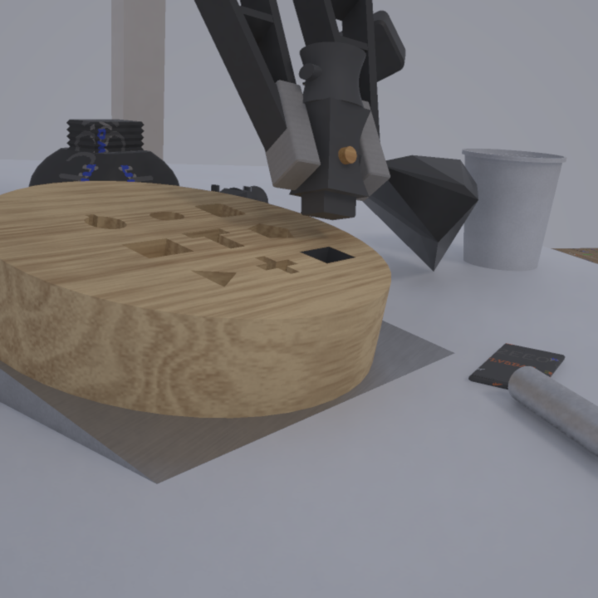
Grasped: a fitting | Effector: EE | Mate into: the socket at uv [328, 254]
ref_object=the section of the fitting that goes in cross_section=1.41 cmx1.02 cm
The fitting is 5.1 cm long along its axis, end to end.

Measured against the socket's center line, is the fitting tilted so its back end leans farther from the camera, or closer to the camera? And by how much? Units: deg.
23° farther

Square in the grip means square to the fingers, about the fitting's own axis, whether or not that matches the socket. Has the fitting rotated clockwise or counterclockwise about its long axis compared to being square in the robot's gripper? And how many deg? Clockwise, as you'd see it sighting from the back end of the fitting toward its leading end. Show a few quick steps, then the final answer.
Across its leading end, its midline runs from (312, 213) to (343, 219)
Square in the fingers, that would run from (310, 213) to (345, 218)
So it's rolled about 8° counterclockwise
Answer: 8° counterclockwise

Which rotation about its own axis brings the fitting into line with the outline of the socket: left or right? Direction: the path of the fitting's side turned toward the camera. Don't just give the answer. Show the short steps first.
Across its leading end, its midline runs from (312, 213) to (343, 219)
Matched to the socket, that would run from (315, 213) to (340, 219)
So it's rolled about 10° left
Answer: Right

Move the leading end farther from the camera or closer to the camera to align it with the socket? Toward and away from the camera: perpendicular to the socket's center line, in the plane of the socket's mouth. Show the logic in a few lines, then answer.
Leading end at (328, 216), socket at (328, 254)
Gap along the axis ≈ 8.5 mm
Pushed straight in, it lands at (323, 242)
Its miss has a component of 11.5 px farther from the camera
Scale that way ≈ 0.91 px/mm
Offset = 11.5 / 0.91 = 12.6 mm
Answer: Closer
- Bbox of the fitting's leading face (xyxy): [302, 212, 354, 220]
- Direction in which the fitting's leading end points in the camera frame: [-0.03, 1.00, -0.06]
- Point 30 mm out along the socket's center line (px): (347, 156)
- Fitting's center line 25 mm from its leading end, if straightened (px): (344, 136)
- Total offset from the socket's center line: 12.8 mm
